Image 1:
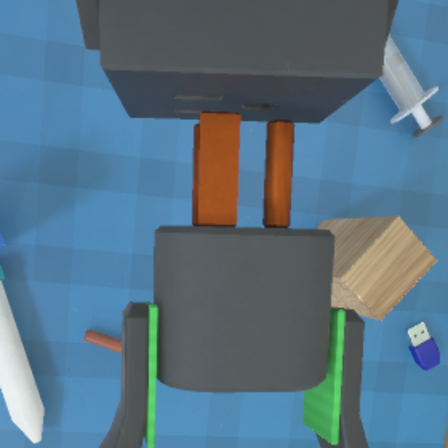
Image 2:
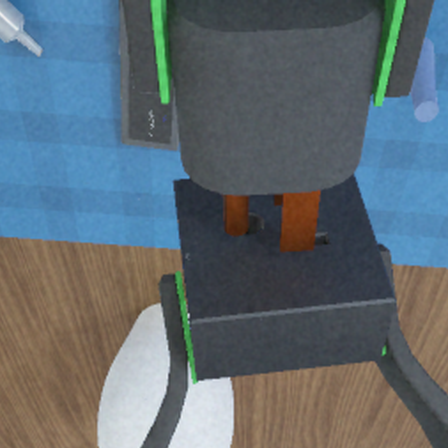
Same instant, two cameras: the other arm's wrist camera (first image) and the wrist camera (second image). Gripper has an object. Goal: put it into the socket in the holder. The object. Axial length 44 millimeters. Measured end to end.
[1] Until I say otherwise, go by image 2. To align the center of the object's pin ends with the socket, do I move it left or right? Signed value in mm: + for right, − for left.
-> +2.1

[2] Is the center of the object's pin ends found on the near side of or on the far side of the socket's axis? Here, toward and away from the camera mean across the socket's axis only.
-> near side

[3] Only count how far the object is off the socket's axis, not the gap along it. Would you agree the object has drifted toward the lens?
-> Yes
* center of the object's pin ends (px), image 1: (246, 120)
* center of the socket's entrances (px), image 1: (226, 106)
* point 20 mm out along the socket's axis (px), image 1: (223, 222)
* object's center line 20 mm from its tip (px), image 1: (242, 240)
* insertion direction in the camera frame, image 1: [0.02, -0.98, -0.18]
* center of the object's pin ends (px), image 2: (266, 227)
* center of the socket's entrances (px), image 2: (277, 220)
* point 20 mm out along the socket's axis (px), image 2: (281, 132)
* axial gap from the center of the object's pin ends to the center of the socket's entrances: 3.0 mm
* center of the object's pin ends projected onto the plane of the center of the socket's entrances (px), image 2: (266, 239)
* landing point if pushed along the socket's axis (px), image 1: (246, 101)

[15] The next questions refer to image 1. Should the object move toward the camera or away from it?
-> away

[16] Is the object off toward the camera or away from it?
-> toward
